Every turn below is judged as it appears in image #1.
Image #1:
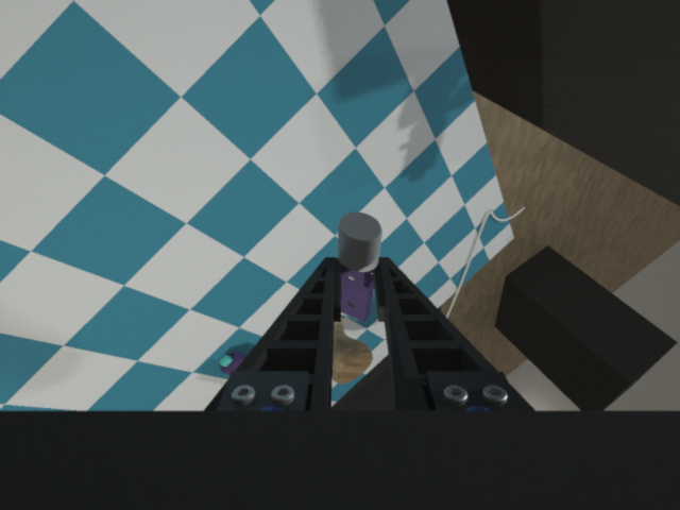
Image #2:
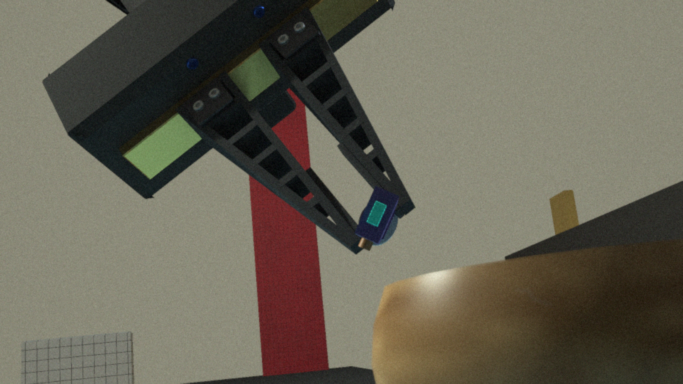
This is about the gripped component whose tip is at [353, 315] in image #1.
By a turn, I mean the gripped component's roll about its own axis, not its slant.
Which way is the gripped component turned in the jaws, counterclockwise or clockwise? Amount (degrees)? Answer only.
27.1 degrees clockwise
